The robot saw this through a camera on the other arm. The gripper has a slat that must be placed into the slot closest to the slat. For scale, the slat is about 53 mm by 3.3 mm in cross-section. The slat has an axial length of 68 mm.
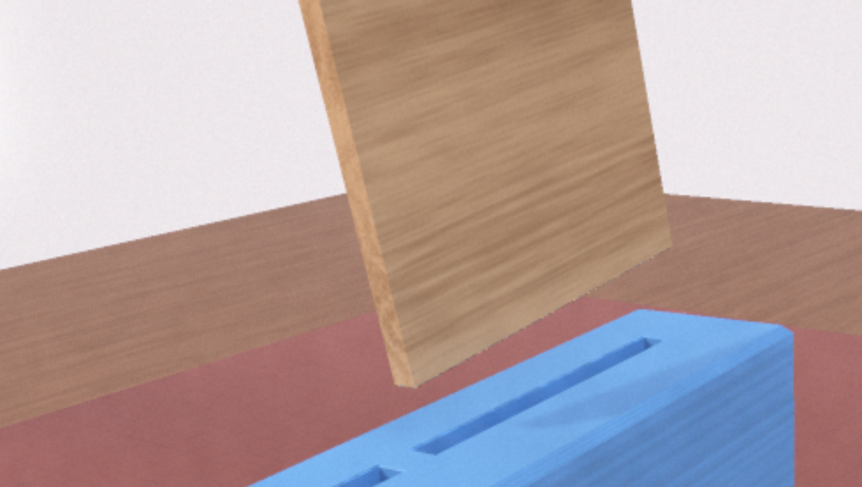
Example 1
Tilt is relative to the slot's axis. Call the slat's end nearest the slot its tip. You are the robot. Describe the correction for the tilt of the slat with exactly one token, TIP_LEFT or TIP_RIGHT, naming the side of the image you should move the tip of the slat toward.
TIP_LEFT

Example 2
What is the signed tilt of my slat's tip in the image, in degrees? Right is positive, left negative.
8°

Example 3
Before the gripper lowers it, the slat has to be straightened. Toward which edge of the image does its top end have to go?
Right

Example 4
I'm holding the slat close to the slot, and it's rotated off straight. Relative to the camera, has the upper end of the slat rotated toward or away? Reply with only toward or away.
toward
